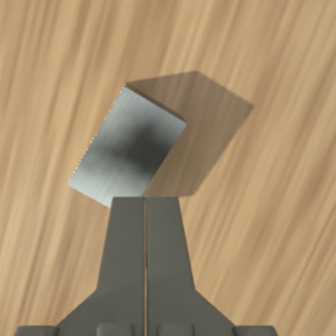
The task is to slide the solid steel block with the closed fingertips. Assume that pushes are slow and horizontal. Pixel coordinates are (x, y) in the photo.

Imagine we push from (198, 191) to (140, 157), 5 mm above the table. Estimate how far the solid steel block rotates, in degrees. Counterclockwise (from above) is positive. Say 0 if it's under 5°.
0
